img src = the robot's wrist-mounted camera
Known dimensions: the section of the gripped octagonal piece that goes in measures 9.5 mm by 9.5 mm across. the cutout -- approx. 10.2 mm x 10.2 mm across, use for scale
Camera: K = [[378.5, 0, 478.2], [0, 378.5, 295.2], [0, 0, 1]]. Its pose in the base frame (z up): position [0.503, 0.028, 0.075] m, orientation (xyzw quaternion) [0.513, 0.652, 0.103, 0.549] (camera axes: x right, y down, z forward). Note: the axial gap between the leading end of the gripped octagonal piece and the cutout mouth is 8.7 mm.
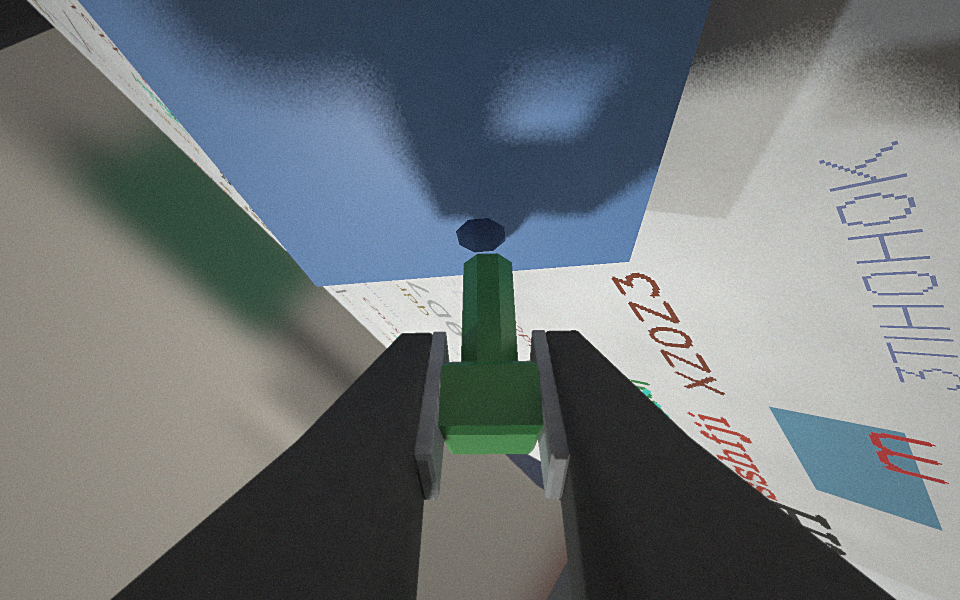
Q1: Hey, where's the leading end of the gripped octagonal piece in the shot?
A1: (487, 267)
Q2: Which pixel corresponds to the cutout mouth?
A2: (481, 236)
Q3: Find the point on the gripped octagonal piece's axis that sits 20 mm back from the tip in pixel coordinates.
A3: (489, 359)
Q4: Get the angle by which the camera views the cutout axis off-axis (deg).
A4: 47
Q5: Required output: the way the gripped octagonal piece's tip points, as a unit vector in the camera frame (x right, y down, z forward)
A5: [0.00, -0.83, 0.56]
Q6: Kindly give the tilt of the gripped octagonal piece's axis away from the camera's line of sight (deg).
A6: 52
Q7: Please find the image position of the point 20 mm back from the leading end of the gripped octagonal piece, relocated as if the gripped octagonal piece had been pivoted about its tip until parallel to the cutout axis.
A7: (489, 359)
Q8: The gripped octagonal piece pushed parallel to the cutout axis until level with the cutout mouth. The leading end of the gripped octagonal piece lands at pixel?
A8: (487, 235)
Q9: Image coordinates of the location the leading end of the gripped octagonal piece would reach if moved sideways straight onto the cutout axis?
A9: (481, 268)
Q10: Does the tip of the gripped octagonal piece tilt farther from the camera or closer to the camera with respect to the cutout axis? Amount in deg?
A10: 0°
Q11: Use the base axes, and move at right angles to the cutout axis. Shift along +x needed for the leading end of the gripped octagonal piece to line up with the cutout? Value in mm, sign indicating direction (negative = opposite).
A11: 0
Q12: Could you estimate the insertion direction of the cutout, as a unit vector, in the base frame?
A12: [0.00, -0.62, -0.79]
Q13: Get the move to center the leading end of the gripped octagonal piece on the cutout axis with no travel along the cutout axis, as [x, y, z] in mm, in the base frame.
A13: [-0.1, -1.0, 0.8]
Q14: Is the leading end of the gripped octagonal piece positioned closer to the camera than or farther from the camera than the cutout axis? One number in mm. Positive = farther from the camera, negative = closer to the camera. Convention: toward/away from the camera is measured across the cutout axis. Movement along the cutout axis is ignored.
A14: 0
